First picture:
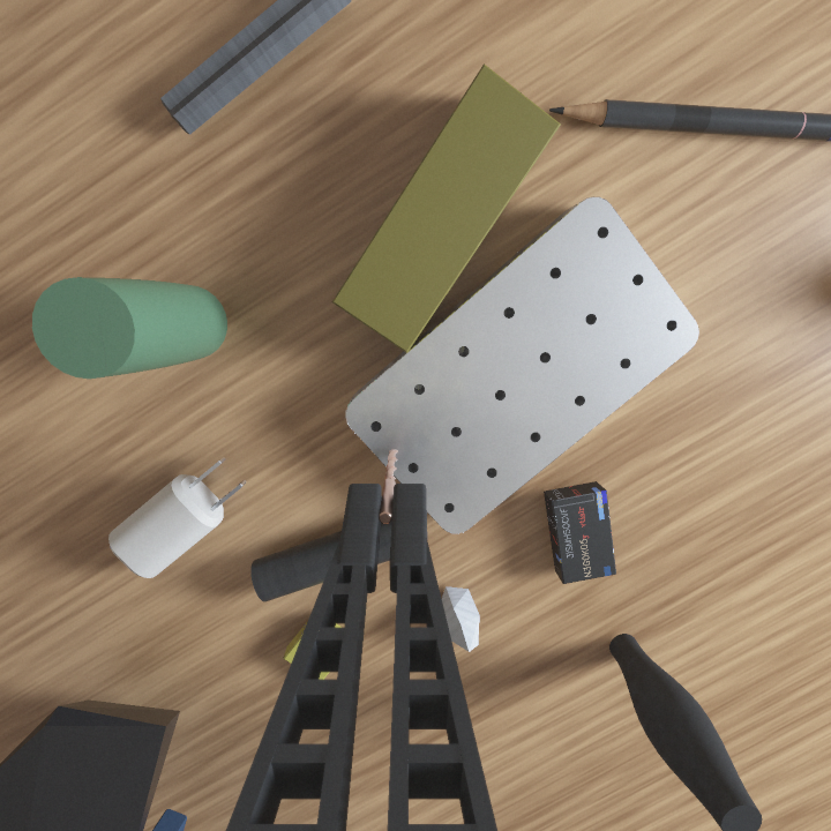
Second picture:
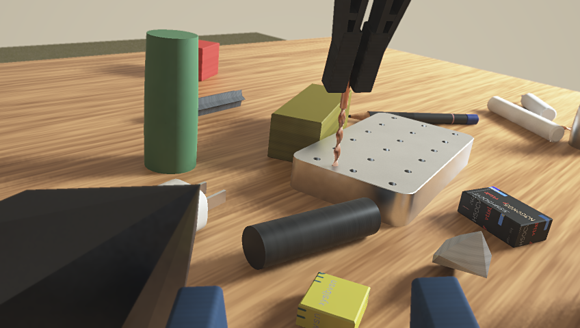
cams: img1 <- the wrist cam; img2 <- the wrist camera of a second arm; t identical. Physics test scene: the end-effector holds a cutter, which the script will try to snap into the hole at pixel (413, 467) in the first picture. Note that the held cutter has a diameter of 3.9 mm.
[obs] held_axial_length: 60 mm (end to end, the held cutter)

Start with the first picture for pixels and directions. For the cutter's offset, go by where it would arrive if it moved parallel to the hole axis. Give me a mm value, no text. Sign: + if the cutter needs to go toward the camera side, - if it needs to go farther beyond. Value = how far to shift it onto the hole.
-7
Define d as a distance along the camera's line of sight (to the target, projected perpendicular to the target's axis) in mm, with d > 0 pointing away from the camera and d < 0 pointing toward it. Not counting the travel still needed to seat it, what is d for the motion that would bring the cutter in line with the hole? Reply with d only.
7
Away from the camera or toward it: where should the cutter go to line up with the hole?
Away from it
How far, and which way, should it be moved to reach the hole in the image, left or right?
8 mm right
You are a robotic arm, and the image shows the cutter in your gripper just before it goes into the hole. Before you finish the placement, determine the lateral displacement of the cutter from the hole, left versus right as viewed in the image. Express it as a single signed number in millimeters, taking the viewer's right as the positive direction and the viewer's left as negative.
-8 mm
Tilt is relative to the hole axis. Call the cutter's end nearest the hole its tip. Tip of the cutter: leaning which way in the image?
Right
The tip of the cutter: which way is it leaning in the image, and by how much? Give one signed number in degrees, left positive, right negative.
-2°
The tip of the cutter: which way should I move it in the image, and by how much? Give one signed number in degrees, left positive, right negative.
2°
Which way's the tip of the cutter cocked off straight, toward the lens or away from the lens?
Toward
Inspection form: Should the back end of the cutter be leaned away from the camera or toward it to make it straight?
The back end should be leaned 4° toward the camera.
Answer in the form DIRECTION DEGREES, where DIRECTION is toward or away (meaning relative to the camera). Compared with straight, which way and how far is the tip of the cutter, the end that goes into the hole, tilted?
toward 4
